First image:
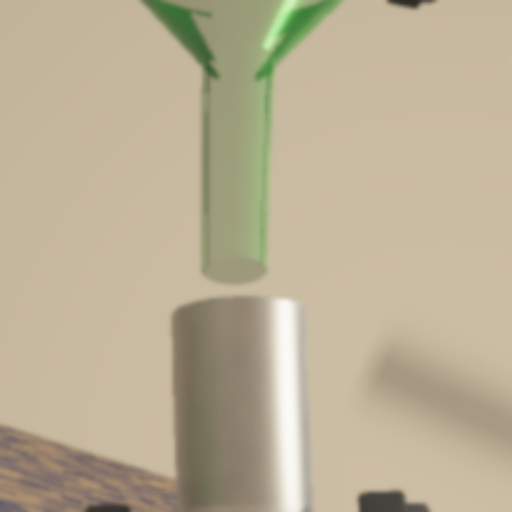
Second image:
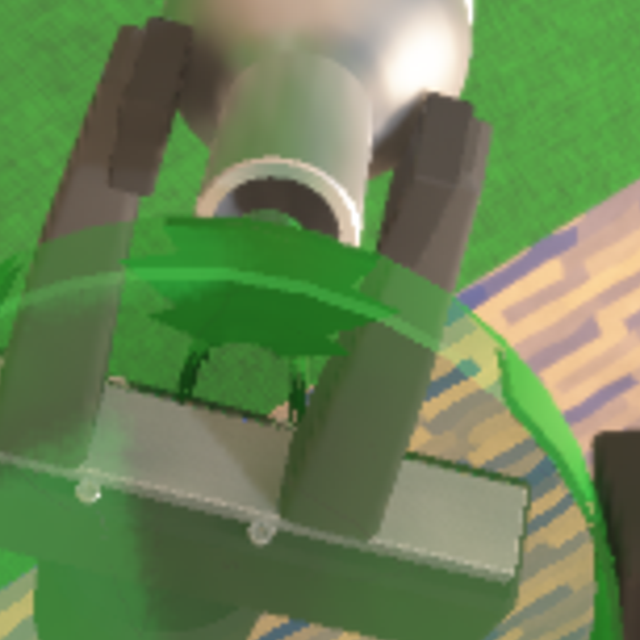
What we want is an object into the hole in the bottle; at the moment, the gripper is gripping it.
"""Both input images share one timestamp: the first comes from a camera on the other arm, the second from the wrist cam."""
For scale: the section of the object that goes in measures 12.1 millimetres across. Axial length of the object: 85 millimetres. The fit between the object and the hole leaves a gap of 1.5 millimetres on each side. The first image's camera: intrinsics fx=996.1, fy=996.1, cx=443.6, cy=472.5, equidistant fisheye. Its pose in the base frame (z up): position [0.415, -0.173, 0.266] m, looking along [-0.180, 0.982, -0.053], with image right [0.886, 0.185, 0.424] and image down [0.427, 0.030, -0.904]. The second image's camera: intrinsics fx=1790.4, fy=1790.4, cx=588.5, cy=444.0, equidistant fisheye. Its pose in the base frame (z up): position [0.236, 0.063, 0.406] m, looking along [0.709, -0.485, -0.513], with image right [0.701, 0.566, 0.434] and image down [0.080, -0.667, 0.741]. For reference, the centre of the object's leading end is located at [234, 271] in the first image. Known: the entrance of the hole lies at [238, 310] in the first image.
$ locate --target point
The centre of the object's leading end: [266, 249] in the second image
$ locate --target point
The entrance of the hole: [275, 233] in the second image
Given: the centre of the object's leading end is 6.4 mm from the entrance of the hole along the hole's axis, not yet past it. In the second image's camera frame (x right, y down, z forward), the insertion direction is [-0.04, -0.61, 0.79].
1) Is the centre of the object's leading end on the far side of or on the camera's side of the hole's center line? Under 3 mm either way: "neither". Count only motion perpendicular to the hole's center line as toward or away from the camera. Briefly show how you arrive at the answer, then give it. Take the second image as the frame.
The second image: tip at [266, 249], hole at [275, 233]
The first image: tip at [234, 271], hole at [238, 310]
Let g be the gap along the axis, d the offset away from the second image's camera, and s the offset to the right in the second image
s ≈ -0.6 mm
In the second image it looks 2.0 mm out along the axis: 0.52 g + 0.85 d = 2.0
In the first image it looks 5.9 mm out along the axis: 0.98 g + 0.21 d + 0.01 s = 5.9
Solving: g = 6.4 mm, d = -1.5 mm
Answer: neither
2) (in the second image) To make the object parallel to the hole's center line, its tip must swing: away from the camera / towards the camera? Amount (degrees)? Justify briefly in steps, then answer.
If it were straight, the object would be seen about 32° from end-on
It's seen about 20° from end-on
Its rear end leans 32 - 20 = 12° towards the camera, so its tip points away from the camera
Answer: towards, 12°
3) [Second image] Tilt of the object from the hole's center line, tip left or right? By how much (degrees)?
0°
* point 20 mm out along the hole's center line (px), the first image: [236, 181]
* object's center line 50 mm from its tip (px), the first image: [240, 15]
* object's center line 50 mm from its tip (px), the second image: [233, 446]
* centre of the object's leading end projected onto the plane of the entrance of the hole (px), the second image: [272, 221]
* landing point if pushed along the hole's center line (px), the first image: [234, 312]
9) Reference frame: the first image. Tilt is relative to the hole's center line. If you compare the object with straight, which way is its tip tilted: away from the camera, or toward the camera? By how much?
Toward the camera, 12 degrees
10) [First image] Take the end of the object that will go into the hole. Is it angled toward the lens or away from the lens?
Toward the lens
